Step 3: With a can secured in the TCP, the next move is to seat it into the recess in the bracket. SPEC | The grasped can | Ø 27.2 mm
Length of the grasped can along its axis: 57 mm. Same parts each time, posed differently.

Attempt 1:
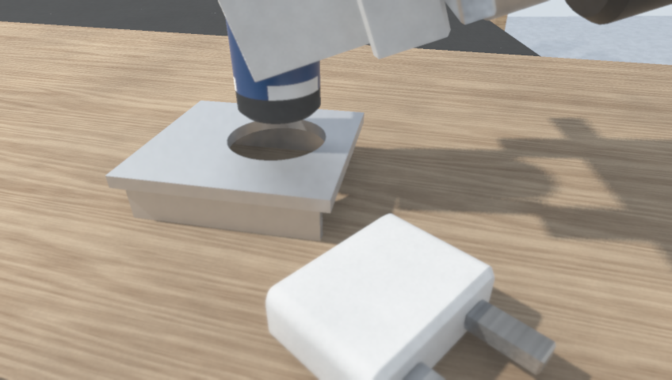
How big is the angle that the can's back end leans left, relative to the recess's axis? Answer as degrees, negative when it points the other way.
0
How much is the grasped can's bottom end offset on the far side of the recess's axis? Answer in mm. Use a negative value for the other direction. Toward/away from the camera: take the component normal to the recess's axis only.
2.5
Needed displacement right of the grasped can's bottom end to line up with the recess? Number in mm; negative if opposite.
-1.7
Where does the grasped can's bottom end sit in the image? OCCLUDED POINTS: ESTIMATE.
[279, 109]
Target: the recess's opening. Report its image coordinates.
[276, 137]

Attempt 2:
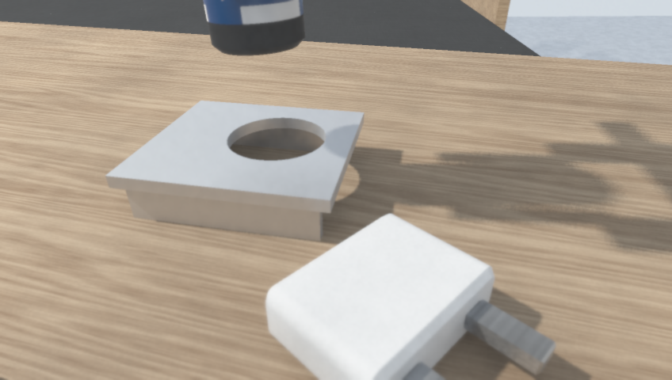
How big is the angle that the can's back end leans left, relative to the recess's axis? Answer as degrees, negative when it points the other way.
2
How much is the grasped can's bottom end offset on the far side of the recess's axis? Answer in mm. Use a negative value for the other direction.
-1.7
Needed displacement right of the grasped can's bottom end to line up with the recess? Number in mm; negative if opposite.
2.7
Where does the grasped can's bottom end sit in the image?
[259, 46]
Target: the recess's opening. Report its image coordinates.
[276, 137]

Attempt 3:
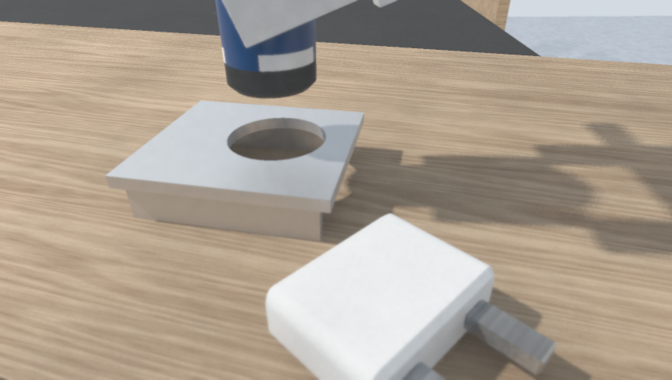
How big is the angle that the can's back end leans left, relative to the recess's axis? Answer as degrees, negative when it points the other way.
0
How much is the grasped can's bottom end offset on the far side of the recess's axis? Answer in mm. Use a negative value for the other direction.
-2.8
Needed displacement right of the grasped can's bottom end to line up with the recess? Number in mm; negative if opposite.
-0.1
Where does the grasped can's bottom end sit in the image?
[272, 85]
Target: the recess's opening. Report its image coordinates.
[276, 137]

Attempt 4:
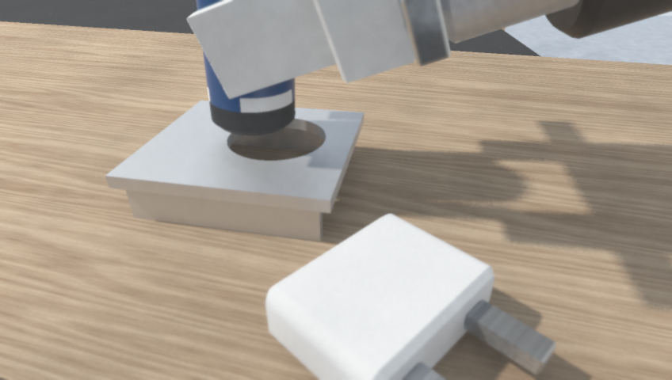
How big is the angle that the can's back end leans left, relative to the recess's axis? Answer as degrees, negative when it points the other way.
-2
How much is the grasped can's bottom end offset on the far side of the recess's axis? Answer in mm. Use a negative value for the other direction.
2.1
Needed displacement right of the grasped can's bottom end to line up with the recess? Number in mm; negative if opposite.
6.9
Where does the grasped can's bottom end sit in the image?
[254, 120]
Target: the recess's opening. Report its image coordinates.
[276, 137]

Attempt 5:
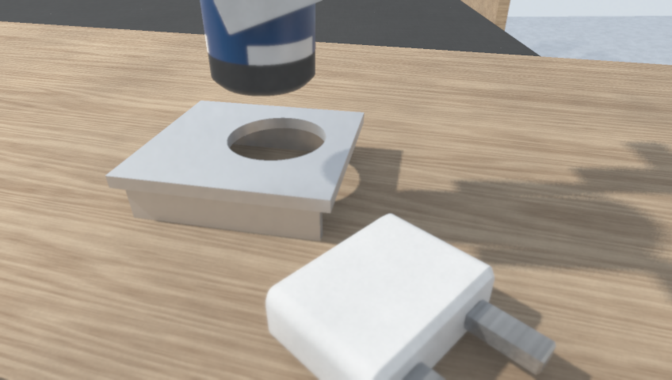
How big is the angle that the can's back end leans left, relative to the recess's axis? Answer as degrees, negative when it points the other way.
-1
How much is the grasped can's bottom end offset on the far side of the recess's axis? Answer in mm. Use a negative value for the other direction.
-19.4
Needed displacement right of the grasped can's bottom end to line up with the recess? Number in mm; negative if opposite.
2.1
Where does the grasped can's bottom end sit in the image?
[264, 79]
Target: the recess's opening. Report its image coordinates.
[276, 137]

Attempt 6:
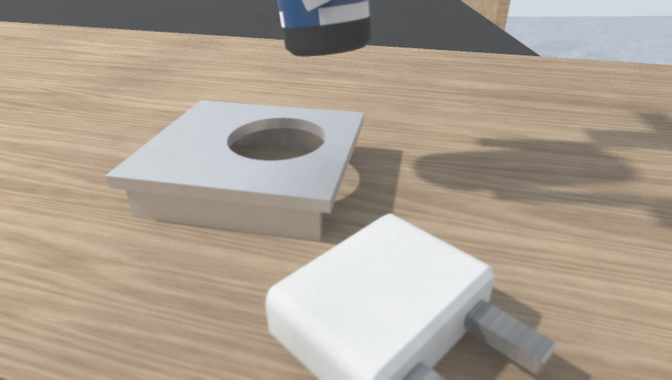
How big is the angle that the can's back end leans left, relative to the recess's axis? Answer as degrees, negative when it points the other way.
6
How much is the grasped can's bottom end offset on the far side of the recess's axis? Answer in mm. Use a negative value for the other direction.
4.5
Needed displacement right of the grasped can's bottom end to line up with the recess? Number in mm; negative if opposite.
-18.3
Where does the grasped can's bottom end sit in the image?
[329, 49]
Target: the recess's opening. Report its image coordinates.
[276, 137]

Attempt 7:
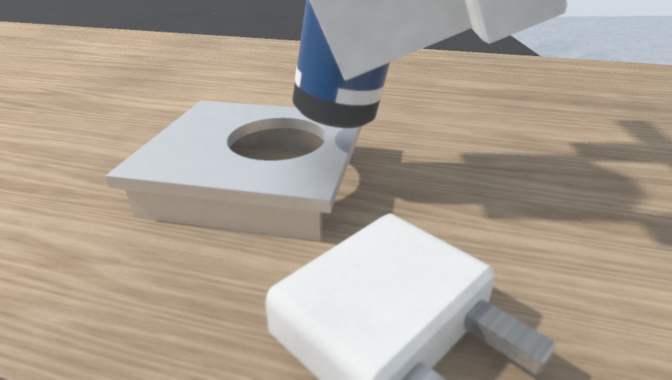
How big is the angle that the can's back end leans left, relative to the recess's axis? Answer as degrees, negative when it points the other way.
-11
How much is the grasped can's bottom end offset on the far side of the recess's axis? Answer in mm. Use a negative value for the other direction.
-3.0
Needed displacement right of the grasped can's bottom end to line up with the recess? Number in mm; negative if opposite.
-18.9
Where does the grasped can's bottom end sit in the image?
[333, 111]
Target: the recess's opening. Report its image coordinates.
[276, 137]

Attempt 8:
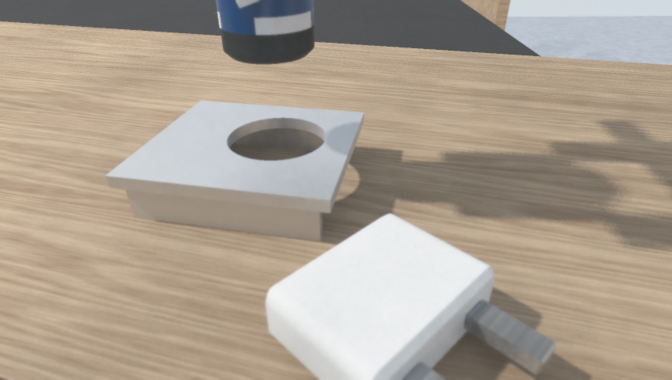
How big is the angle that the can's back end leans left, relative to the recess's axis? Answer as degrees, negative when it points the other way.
0
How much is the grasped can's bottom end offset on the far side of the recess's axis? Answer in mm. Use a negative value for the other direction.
0.0
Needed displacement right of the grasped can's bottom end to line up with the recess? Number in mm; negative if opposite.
0.0
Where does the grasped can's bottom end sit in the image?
[269, 53]
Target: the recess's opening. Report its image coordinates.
[276, 137]
